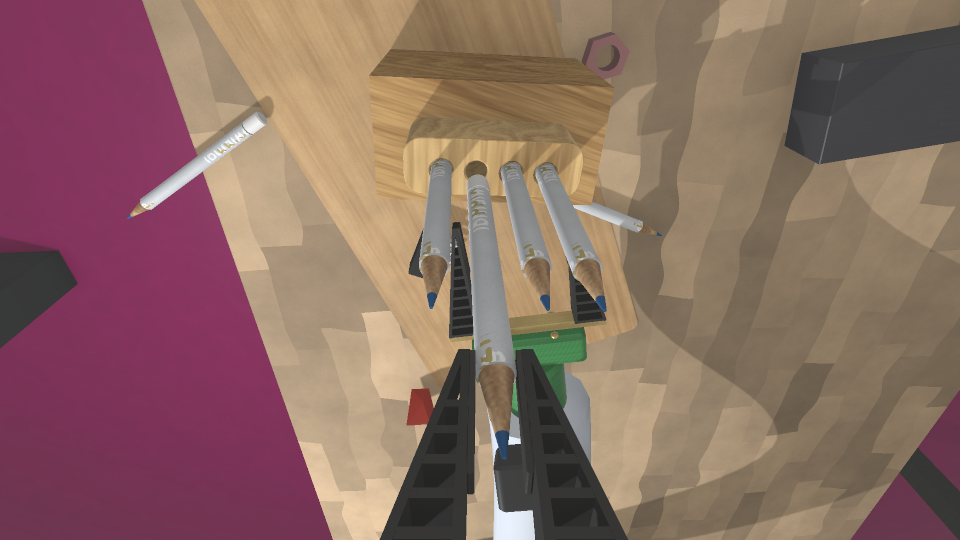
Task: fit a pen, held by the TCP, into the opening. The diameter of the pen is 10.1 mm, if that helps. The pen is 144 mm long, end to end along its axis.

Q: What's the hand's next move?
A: It's lined up and straight, so push it straight in.

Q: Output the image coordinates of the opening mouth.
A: (476, 171)

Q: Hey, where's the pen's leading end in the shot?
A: (477, 184)

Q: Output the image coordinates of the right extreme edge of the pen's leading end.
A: (486, 183)

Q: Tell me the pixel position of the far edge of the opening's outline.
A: (477, 182)

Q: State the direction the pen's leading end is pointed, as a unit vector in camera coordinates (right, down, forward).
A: [-0.04, -0.53, 0.84]

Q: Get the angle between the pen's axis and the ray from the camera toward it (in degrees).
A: 22

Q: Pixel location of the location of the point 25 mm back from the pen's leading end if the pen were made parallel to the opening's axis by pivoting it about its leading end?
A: (479, 207)

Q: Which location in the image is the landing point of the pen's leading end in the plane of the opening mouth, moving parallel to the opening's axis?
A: (476, 171)
